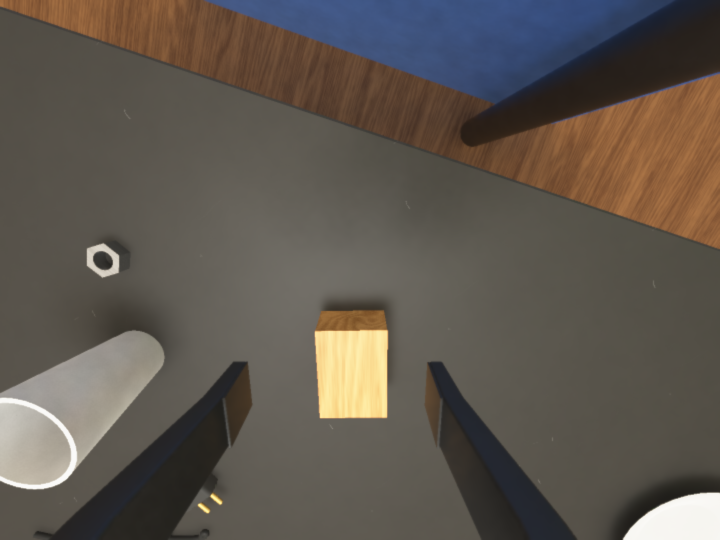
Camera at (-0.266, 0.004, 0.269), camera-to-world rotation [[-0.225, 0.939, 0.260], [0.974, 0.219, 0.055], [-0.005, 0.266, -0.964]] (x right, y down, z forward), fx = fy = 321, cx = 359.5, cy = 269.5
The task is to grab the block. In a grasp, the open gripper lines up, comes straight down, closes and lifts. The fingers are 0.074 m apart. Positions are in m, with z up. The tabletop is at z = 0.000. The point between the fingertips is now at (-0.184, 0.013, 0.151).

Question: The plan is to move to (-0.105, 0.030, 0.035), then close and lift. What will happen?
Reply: It's held firmly, and lifts cleanly.

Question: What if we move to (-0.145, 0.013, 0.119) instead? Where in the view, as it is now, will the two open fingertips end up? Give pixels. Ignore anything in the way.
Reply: (260, 407) and (394, 408)

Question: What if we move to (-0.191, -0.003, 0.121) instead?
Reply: (240, 329) and (387, 329)

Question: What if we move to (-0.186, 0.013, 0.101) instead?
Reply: (279, 327) and (410, 327)

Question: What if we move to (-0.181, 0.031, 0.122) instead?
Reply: (302, 360) and (446, 361)

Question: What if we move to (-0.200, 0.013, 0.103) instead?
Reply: (283, 307) and (416, 307)

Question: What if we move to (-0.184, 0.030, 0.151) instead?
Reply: (289, 391) and (464, 391)

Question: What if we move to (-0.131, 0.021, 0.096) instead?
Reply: (280, 404) and (397, 404)

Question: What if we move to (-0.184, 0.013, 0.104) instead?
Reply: (278, 333) and (409, 333)
